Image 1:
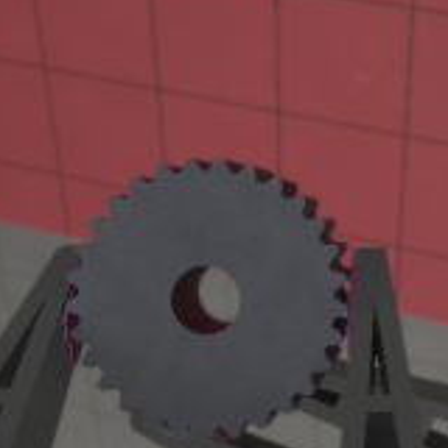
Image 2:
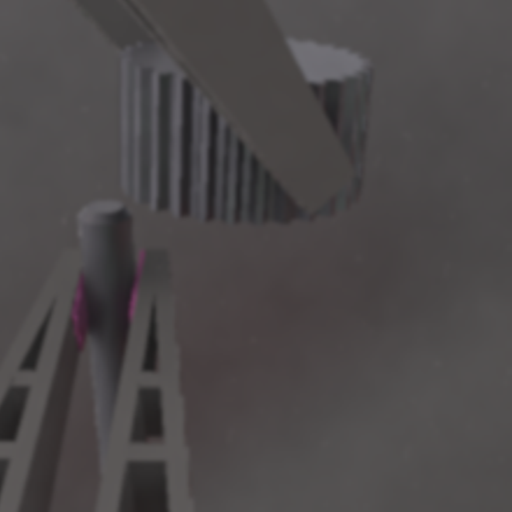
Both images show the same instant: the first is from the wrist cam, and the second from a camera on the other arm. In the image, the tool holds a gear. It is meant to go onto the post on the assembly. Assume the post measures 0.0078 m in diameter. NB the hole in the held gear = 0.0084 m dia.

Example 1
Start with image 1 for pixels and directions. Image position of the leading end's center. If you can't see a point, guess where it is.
(229, 291)
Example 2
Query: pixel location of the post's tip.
(177, 414)
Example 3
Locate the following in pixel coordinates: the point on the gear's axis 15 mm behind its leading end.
(209, 298)
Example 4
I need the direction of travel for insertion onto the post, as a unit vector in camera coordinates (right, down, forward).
[0.09, -0.14, 0.99]
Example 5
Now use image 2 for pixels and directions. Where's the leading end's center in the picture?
(240, 184)
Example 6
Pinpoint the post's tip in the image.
(104, 206)
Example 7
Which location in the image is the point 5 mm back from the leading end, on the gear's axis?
(242, 149)
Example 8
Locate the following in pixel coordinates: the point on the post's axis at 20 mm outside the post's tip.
(93, 67)
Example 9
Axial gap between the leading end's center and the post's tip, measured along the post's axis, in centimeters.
0.3 cm
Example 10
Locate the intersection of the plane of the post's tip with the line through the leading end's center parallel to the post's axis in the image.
(240, 204)
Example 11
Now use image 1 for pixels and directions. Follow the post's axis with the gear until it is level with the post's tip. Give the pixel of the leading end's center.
(233, 288)
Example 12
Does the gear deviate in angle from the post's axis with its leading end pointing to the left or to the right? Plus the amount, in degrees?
Left, 0.4°
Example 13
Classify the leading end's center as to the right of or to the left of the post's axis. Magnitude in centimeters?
Right, 0.8 cm
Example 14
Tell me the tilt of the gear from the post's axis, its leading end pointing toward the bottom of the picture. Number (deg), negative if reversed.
3.8
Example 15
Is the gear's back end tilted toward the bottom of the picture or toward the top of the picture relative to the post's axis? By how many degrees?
Up, 3.8°
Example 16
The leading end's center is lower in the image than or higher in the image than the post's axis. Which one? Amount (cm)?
Higher, 1.8 cm
